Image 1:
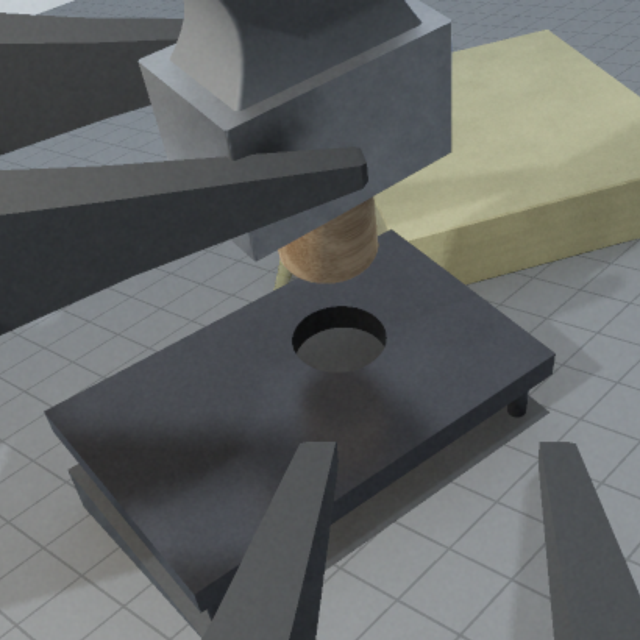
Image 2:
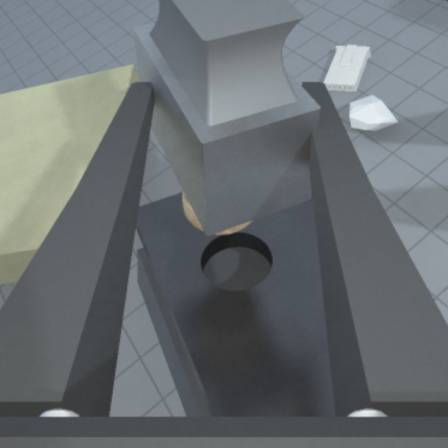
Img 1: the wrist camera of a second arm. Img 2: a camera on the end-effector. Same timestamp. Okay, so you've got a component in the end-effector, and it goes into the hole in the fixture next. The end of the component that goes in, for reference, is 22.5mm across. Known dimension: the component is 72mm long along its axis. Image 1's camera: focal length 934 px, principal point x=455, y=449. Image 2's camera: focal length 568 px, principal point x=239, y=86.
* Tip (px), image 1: x=329, y=250
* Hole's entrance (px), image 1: x=339, y=338
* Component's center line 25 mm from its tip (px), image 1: x=315, y=157
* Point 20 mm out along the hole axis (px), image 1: x=333, y=275
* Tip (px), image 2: x=221, y=205
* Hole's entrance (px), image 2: x=236, y=260
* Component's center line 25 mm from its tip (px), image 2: x=219, y=142
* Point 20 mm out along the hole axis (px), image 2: x=233, y=216
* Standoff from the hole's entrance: 24.3 mm
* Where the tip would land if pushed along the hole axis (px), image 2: x=225, y=260
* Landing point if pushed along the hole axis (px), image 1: x=336, y=328
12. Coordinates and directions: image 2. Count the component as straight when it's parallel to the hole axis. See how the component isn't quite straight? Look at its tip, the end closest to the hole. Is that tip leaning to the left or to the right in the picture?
Left
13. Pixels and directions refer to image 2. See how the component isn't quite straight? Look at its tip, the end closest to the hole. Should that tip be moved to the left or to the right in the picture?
Right
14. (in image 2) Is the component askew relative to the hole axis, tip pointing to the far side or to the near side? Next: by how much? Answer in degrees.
3° to the far side
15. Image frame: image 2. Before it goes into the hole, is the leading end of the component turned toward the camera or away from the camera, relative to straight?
away
